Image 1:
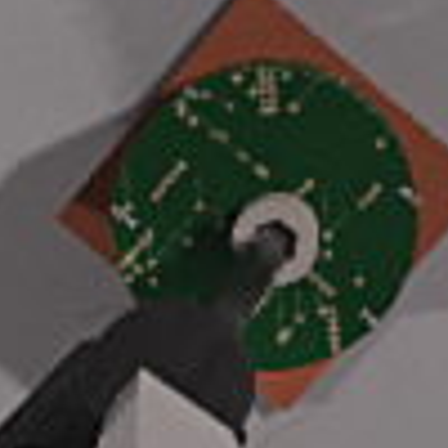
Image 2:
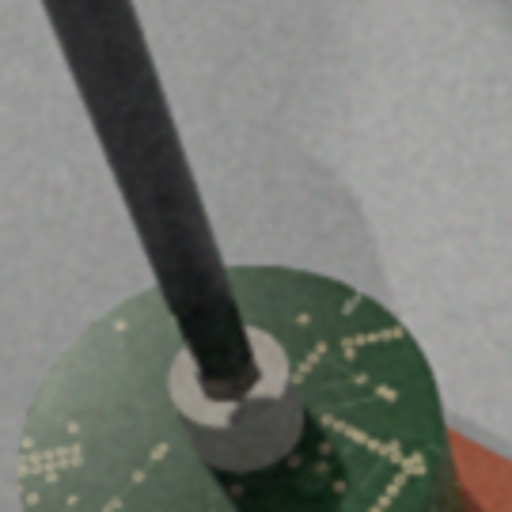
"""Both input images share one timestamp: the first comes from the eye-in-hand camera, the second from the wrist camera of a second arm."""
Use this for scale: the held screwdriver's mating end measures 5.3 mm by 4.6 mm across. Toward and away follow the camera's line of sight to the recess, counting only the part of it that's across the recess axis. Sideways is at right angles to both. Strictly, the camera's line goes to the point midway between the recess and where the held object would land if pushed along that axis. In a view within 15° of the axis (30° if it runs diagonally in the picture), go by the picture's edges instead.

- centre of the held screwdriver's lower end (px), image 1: (266, 250)
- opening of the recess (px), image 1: (274, 242)
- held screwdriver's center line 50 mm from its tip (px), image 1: (202, 338)
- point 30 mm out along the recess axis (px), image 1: (265, 283)
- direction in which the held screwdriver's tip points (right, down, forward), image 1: [0.20, -0.21, 0.96]
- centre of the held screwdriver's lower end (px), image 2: (223, 359)
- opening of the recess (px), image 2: (228, 375)
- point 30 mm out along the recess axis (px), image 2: (139, 141)
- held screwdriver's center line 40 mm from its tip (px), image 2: (107, 53)
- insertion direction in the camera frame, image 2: [0.06, 0.48, 0.88]
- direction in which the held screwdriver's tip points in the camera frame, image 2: [0.02, 0.40, 0.91]
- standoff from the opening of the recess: 3.6 mm
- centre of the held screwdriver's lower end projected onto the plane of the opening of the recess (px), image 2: (232, 383)
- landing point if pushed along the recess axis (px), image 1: (267, 245)

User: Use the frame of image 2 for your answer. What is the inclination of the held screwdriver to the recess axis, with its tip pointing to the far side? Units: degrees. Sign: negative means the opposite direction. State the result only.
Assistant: 5

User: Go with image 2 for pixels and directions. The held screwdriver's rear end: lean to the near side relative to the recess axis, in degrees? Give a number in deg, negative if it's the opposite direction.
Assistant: 5

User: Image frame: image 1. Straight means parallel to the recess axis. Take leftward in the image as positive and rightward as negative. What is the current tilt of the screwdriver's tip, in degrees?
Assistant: -5°

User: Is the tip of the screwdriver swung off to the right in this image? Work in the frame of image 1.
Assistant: Yes.
